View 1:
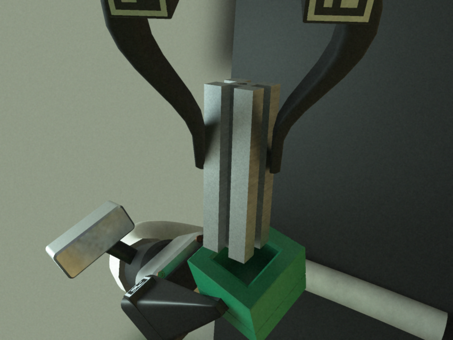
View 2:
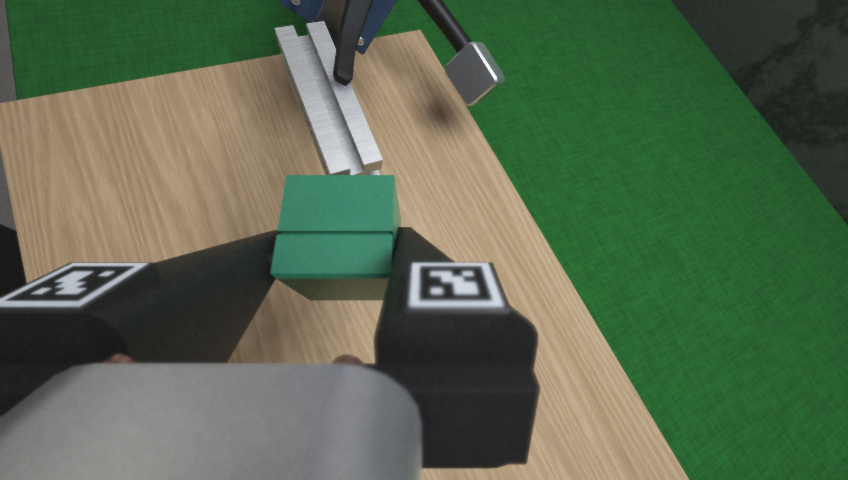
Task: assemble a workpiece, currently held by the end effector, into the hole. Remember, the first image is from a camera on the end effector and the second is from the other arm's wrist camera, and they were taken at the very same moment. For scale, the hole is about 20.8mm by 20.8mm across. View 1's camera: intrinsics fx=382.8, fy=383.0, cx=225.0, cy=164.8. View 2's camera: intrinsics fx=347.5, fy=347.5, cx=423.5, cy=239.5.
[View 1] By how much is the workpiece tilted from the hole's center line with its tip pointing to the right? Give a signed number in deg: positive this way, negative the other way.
-13
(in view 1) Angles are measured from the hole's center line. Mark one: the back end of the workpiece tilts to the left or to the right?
right
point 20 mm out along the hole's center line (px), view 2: (354,155)
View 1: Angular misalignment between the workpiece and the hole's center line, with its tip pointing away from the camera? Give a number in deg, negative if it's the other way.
-21
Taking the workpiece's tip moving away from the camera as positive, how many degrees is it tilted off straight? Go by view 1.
-21°
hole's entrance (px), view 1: (245,253)
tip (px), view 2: (356,179)
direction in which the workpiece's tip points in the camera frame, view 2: [0.39, 0.90, -0.20]
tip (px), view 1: (236,243)
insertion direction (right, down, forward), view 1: [0.15, 0.72, 0.67]
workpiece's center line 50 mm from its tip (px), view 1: (241,129)
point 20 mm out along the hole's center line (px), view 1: (239,225)
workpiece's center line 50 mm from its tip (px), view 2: (315,76)
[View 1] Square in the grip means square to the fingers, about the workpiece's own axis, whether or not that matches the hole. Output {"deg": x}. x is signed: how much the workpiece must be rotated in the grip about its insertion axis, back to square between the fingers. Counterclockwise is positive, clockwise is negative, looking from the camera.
{"deg": 28}
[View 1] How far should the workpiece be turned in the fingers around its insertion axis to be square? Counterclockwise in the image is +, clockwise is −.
28°
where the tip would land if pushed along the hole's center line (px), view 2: (355,196)
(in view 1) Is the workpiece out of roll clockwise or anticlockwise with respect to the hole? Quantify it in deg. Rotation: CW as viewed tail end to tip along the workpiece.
anticlockwise, 11°
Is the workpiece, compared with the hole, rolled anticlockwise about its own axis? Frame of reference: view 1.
yes
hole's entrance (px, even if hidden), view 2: (351,199)
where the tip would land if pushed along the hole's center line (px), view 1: (238,254)
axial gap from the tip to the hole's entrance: 8 mm
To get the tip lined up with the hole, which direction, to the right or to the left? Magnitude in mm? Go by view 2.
left, 2 mm
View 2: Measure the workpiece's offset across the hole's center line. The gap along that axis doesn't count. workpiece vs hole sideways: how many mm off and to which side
2 mm, right
